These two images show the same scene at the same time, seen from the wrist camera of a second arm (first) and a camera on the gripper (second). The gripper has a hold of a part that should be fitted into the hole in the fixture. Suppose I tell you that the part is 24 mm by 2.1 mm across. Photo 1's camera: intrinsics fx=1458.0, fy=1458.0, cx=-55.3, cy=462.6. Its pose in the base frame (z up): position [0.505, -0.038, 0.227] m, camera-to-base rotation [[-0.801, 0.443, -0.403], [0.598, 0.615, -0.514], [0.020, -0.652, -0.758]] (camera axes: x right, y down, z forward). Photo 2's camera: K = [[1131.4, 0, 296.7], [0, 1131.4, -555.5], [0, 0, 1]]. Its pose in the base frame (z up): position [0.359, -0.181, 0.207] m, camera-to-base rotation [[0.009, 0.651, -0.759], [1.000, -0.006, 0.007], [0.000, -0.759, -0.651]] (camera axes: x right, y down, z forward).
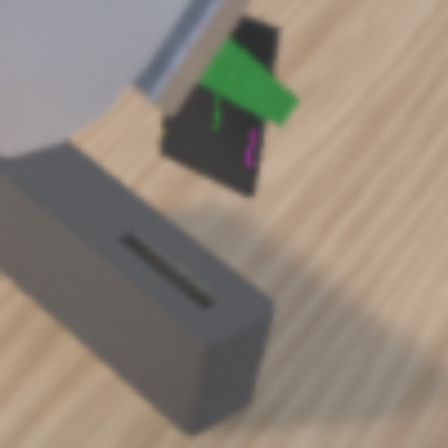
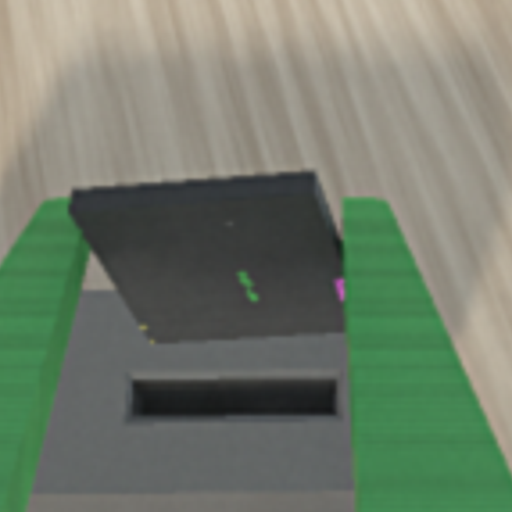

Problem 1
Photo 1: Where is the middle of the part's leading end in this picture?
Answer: (205, 175)
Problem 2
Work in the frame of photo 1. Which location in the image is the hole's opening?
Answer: (168, 269)
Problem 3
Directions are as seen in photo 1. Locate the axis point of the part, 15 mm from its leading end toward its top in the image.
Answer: (215, 100)
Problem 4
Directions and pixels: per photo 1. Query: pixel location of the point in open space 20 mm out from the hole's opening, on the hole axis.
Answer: (182, 191)
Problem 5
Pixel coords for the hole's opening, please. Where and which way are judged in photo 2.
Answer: (234, 395)
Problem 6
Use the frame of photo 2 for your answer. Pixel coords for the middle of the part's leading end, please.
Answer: (258, 327)
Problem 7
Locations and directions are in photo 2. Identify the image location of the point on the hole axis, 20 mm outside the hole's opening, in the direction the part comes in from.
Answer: (228, 358)
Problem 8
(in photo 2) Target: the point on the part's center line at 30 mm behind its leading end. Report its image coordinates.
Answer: (195, 200)
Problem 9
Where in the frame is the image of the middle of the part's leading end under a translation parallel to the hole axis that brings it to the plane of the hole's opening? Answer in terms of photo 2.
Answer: (263, 378)
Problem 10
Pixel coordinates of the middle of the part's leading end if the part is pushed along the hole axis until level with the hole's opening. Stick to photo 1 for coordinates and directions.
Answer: (186, 275)
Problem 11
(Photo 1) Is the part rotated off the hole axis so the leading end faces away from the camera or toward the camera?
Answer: Toward
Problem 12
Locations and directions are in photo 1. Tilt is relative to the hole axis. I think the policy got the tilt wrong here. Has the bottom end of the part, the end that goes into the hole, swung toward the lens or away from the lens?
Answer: toward
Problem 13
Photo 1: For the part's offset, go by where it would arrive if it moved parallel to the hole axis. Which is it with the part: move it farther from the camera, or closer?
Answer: Move it farther from the camera, 1.0 mm.
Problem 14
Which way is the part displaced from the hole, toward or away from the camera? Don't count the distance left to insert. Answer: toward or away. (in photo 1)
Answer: toward
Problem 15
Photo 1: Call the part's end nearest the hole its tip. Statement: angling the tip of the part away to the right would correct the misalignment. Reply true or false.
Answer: false
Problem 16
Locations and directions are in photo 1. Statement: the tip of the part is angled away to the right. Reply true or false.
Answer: true
